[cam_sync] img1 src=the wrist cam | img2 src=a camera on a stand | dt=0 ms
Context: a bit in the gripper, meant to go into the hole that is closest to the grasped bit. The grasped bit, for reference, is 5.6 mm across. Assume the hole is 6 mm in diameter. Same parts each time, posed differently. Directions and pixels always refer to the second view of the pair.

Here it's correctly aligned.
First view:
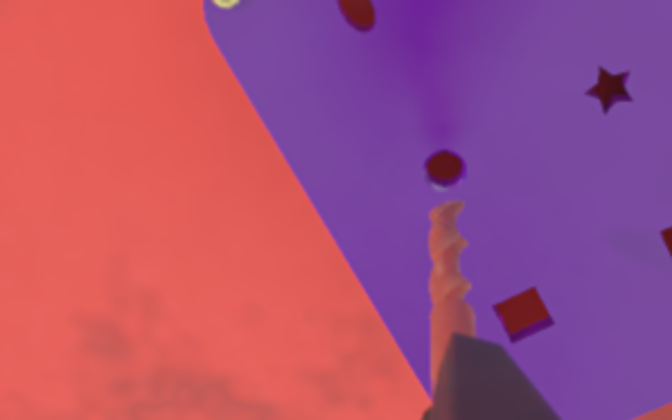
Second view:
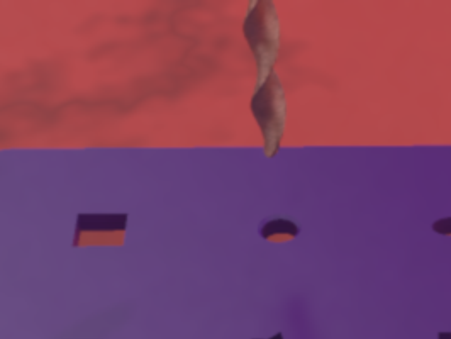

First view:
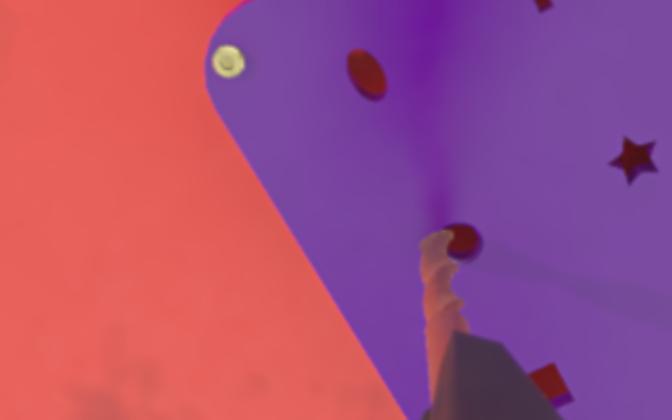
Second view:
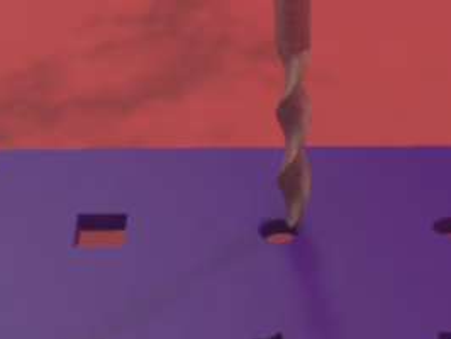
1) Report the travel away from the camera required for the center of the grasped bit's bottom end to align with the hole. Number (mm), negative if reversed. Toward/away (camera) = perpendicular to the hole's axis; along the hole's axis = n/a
-2.5

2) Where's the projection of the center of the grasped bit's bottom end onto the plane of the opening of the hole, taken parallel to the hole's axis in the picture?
(294, 216)

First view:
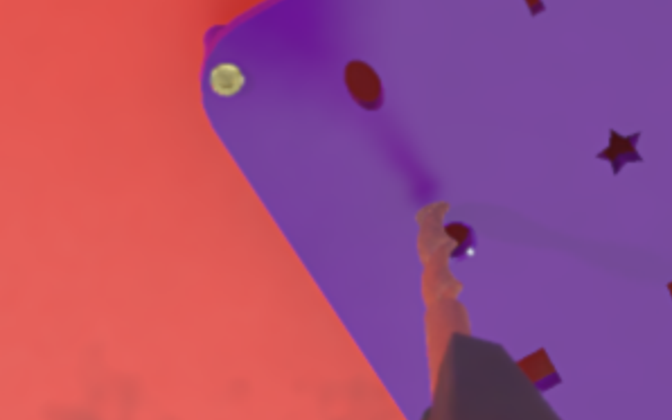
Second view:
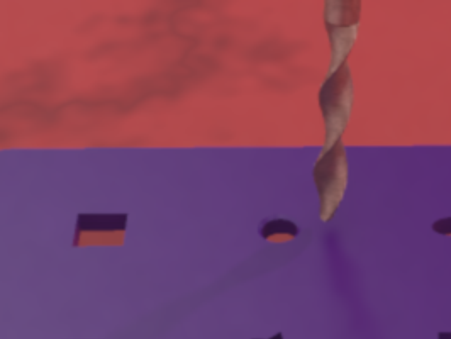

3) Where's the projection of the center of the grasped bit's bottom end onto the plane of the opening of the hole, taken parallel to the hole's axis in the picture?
(328, 226)

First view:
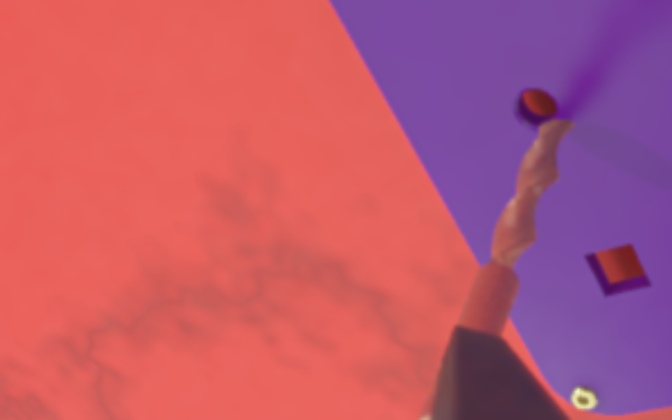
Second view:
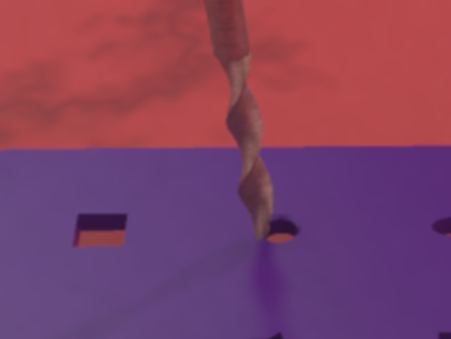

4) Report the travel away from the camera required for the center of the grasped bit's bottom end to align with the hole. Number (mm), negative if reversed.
2.4

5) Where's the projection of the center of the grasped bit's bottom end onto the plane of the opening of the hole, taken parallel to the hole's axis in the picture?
(262, 238)
